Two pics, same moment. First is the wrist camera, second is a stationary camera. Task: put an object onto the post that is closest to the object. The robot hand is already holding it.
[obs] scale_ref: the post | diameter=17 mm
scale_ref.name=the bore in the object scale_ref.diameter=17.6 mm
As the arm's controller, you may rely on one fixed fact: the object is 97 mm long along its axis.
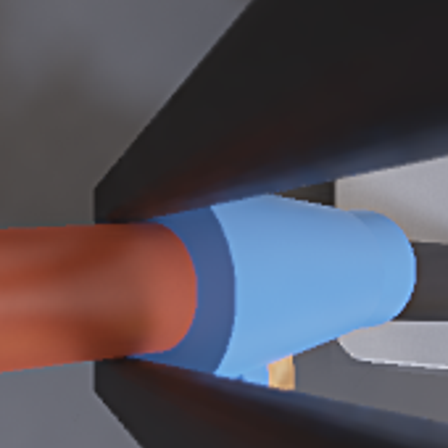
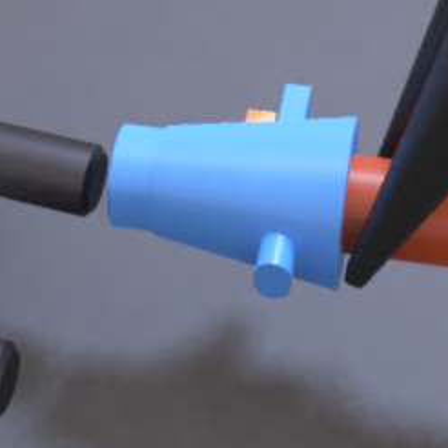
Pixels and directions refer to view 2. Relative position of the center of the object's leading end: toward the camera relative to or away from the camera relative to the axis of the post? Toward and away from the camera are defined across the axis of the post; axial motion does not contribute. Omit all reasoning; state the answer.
toward
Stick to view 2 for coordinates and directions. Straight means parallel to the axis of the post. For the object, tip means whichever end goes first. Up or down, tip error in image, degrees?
Down 6°
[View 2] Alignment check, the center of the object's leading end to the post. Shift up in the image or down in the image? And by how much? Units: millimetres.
down, 2.7 mm
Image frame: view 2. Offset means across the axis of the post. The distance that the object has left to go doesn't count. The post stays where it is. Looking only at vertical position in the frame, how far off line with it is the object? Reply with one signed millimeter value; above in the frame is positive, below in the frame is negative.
+2.7 mm
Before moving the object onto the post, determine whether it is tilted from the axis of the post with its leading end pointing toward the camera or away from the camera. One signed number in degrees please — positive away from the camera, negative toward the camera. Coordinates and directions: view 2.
-1
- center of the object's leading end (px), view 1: (360, 268)
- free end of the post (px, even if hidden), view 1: (354, 279)
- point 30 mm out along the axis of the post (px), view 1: (238, 274)
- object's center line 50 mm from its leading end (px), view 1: (158, 286)
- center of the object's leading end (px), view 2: (118, 175)
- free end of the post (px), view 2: (98, 182)
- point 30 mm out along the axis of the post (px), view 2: (225, 212)
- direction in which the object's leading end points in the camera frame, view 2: [-0.98, -0.12, 0.16]
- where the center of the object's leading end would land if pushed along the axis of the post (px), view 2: (95, 169)
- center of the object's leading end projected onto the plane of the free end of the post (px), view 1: (380, 269)
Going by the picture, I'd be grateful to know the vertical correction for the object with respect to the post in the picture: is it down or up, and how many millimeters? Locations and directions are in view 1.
Down, 2.1 mm
